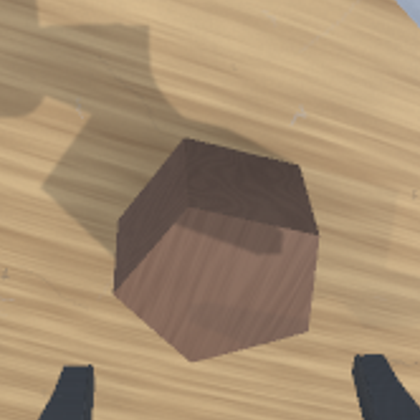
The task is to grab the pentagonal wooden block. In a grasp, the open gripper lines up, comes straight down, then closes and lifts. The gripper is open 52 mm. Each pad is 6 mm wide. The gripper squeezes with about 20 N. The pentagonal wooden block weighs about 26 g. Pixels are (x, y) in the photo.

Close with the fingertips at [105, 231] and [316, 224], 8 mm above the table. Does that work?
Yes
